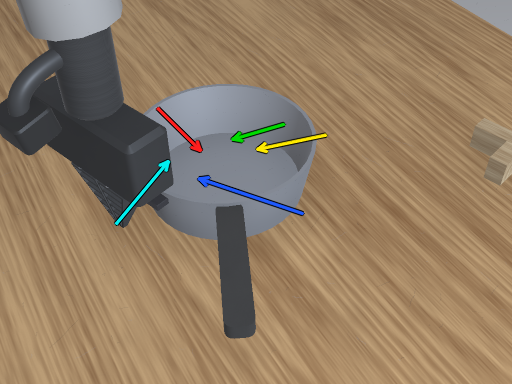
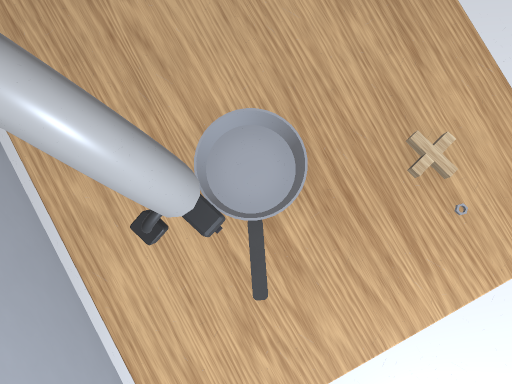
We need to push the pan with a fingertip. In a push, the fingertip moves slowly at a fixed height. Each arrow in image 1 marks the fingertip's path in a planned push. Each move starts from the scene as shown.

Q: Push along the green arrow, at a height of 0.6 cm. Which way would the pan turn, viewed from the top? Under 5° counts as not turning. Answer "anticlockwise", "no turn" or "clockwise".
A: anticlockwise

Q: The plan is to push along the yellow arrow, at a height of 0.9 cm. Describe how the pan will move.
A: It slides, and turns counterclockwise by about 15° (seen from above).
